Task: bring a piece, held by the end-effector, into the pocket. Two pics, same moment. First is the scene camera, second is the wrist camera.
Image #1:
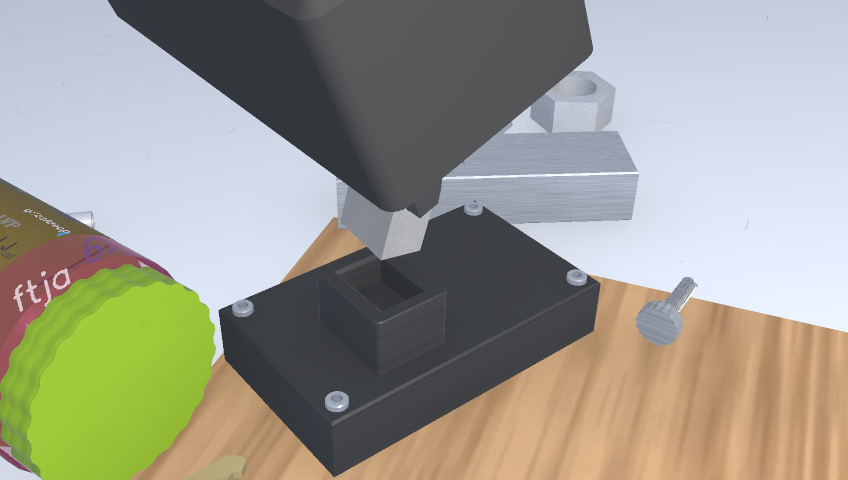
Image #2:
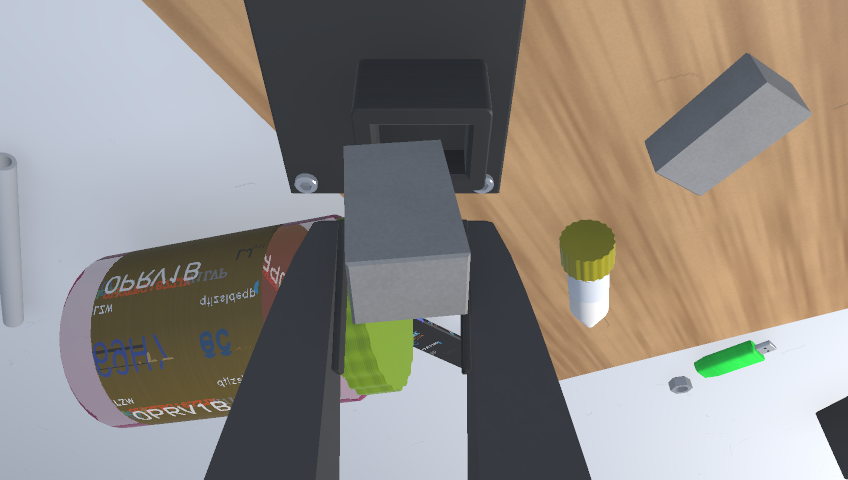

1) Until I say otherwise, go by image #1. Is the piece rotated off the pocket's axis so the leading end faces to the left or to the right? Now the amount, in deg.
left, 13°

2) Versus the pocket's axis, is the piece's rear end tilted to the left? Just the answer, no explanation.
no

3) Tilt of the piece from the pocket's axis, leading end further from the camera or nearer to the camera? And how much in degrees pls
nearer, 1°

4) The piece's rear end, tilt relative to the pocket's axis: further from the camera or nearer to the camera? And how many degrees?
further, 1°

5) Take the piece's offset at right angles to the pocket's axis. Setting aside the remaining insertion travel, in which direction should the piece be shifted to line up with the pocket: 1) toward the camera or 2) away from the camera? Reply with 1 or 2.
1
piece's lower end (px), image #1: [379, 237]
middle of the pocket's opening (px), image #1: [381, 280]
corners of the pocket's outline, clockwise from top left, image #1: [338, 272], [380, 254], [424, 288], [381, 308]
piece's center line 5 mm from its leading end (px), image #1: [383, 222]
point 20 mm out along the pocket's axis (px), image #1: [380, 222]
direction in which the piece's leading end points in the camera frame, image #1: [-0.24, 0.82, 0.53]
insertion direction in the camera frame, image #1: [-0.02, 0.82, 0.57]
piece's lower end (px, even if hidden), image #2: [393, 170]
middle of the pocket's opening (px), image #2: [422, 153]
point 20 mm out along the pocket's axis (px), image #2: [421, 217]
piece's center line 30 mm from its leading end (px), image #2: [405, 262]
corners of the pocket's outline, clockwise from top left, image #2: [374, 127], [469, 127], [465, 177], [378, 177]
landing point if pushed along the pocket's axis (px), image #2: [395, 140]
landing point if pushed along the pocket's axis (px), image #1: [379, 265]

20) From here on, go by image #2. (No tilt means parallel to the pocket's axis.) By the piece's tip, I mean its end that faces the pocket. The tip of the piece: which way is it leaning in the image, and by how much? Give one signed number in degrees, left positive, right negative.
6°

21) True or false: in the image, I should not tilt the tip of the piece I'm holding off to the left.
True
